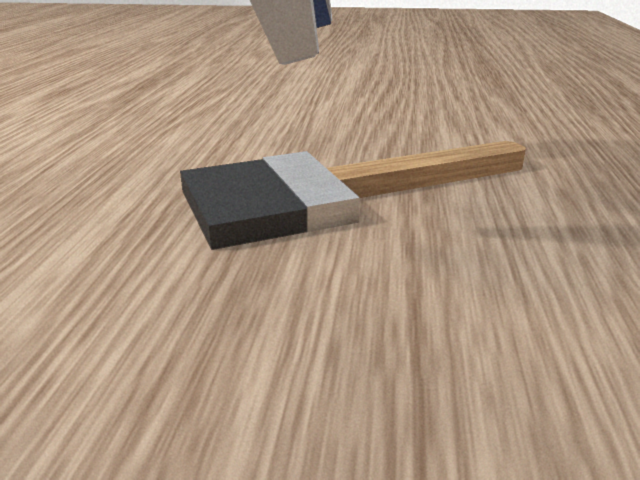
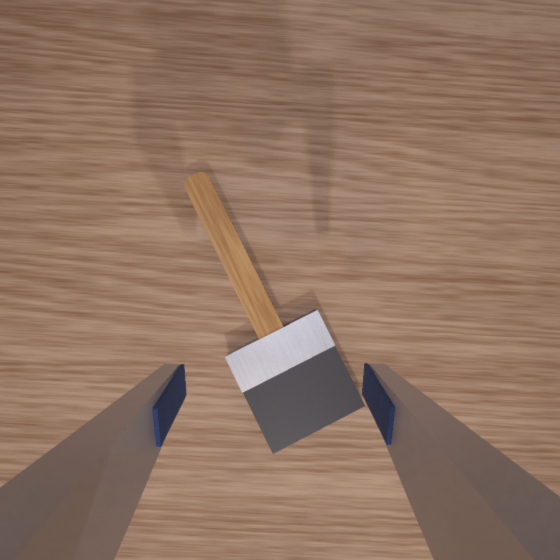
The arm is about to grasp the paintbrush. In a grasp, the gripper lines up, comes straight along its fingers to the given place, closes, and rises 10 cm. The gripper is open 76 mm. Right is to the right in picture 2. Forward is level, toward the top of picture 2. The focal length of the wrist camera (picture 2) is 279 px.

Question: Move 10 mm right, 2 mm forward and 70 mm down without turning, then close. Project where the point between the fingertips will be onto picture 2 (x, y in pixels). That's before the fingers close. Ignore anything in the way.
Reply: (289, 343)

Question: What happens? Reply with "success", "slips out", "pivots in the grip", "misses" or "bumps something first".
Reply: bumps something first

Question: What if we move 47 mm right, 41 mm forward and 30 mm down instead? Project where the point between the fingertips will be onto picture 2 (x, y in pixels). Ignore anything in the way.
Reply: (360, 284)

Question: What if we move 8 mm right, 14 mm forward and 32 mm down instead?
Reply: (288, 334)

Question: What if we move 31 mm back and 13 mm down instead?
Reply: (274, 437)

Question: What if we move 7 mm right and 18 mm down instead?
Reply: (289, 367)

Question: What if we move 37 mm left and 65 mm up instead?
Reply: (83, 485)

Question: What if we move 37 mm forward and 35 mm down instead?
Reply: (274, 291)

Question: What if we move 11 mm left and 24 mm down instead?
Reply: (253, 364)

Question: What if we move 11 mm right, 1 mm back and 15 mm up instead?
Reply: (304, 394)
